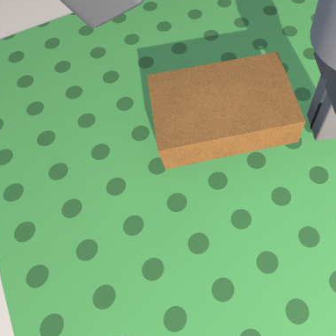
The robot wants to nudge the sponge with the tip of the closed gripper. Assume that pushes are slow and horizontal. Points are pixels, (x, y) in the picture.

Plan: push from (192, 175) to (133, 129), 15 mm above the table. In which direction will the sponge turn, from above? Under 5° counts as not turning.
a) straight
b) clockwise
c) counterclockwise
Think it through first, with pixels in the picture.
In the picture, it goes mostly left.
The center of mass is at (223, 108).
The push's line passes below the center of mass.
Pushing left, below the center of mass, turns it clockwise.
Answer: b
